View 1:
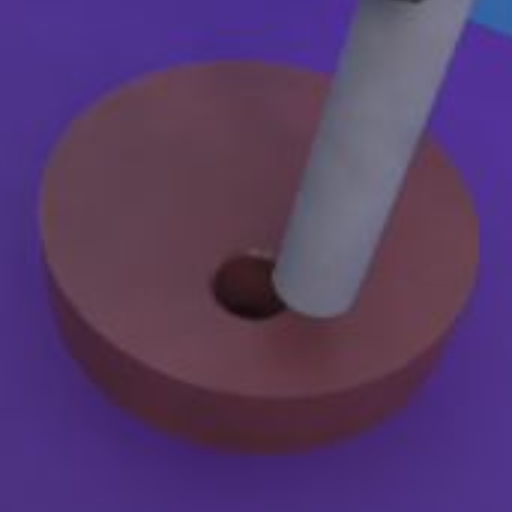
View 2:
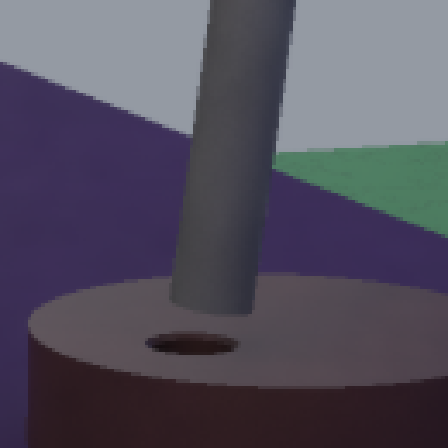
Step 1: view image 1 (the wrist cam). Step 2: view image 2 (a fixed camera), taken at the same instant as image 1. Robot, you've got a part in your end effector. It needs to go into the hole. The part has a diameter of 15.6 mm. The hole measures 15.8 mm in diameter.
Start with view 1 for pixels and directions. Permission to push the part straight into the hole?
No. Tilt the part's top 4 degrees left and 5 degrees towards the camera, pivoting on its tip. Move the part 11 mm left and 5 mm away from the camera. Then push it straight in.
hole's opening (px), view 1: x=253, y=283
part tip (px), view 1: x=314, y=284
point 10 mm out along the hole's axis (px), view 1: x=258, y=251
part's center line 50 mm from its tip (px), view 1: x=392, y=64
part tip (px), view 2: x=210, y=304
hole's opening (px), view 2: x=192, y=343
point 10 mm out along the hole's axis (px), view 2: x=193, y=291
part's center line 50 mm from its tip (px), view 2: x=248, y=40
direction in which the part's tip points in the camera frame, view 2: [-0.13, 0.98, 0.12]
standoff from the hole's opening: 10 mm
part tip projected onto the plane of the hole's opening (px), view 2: x=209, y=359
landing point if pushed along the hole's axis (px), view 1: x=306, y=315
